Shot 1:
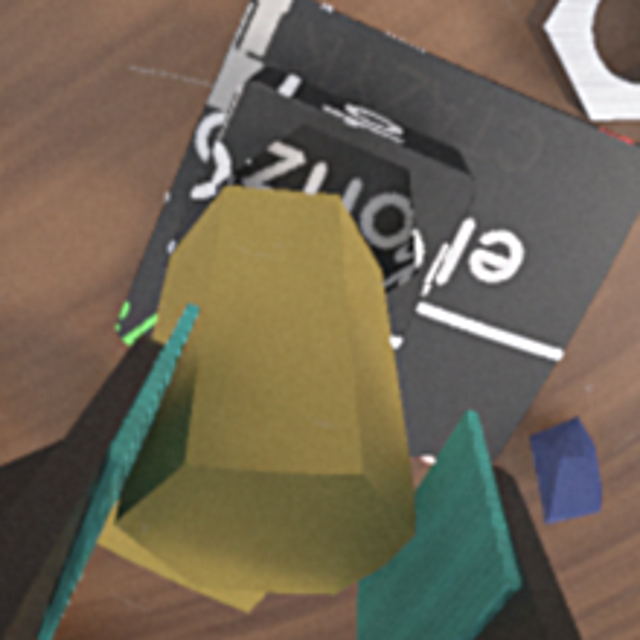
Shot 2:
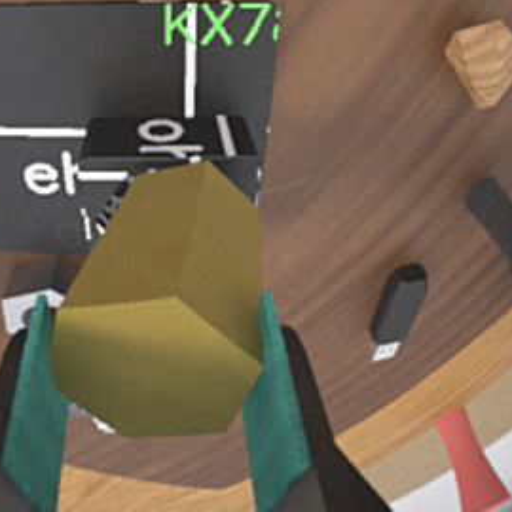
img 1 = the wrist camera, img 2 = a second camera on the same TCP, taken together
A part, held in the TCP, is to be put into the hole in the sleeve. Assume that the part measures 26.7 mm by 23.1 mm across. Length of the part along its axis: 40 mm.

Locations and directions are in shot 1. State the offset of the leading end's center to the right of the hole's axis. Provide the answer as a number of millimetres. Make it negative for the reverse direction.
-4
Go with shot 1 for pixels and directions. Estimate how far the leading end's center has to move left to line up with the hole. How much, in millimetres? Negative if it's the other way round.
-4
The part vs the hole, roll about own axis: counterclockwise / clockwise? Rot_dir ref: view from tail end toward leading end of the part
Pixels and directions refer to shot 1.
Counterclockwise
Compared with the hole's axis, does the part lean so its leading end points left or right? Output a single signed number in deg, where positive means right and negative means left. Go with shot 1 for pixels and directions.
-8
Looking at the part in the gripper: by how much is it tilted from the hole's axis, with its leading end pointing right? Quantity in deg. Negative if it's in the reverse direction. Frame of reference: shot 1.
-8
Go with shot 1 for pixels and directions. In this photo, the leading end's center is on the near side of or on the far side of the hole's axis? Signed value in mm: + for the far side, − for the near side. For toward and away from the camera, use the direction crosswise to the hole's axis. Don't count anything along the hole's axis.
4
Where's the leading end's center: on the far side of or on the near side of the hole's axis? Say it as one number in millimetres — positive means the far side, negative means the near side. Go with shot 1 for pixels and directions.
4
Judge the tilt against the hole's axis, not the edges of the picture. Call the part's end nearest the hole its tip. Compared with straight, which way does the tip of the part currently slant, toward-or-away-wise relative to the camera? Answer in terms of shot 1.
Toward the camera
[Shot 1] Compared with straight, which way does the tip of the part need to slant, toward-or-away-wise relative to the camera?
Away from the camera
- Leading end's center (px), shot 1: [276, 264]
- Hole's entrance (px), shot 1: [317, 231]
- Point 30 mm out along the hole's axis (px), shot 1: [296, 337]
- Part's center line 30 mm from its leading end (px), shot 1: [270, 456]
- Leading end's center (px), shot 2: [188, 224]
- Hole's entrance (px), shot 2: [169, 220]
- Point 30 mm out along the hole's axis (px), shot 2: [175, 345]
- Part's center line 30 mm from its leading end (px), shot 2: [161, 328]
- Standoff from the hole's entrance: 6 mm
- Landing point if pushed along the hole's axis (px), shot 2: [186, 203]
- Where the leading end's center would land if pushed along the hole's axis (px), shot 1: [281, 248]
